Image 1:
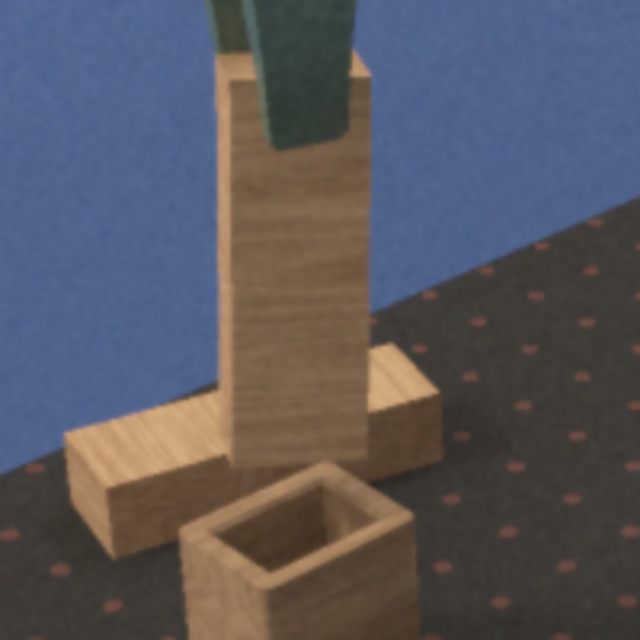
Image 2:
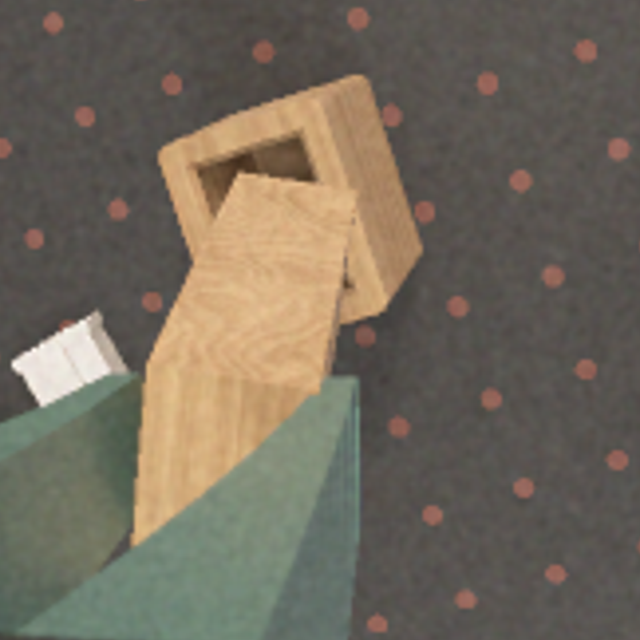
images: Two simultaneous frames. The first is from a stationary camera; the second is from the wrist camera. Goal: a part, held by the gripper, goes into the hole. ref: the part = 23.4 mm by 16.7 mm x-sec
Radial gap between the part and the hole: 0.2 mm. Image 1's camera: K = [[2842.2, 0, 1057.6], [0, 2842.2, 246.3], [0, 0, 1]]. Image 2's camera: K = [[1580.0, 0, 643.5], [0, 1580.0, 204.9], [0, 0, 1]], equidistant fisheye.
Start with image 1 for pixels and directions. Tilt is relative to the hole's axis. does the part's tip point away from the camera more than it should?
no

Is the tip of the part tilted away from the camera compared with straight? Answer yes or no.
no

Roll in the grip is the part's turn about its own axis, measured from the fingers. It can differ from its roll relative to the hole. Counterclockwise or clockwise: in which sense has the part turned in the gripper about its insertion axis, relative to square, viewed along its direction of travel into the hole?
Clockwise

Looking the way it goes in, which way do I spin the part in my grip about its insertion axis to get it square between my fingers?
Counterclockwise

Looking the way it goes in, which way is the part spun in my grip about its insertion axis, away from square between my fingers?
Clockwise

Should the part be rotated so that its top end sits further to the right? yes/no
no

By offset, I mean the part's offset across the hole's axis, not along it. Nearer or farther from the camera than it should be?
farther

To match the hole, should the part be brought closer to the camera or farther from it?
Closer

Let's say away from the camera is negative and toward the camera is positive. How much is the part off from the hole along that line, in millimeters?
-5.6 mm

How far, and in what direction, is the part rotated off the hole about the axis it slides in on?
28 degrees clockwise

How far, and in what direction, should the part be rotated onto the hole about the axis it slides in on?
28 degrees counterclockwise
